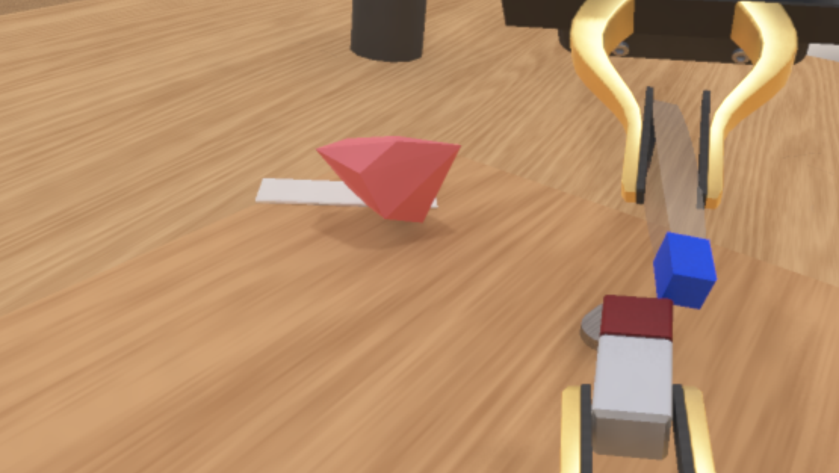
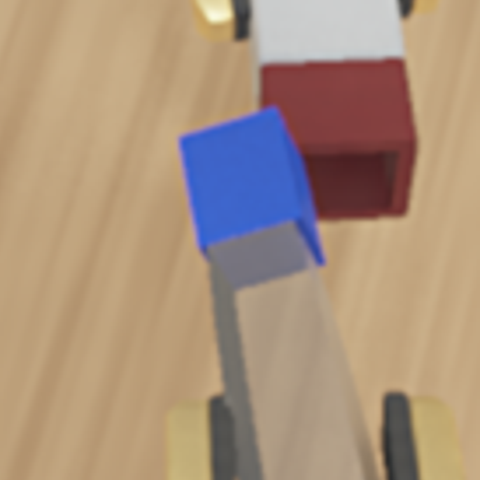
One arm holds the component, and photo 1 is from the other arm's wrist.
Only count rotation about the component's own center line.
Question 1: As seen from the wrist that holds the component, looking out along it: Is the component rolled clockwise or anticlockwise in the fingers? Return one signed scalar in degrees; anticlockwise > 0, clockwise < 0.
16.0

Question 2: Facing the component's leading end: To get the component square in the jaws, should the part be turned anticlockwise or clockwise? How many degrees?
Anticlockwise, 16.0°

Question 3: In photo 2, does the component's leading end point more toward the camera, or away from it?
Away
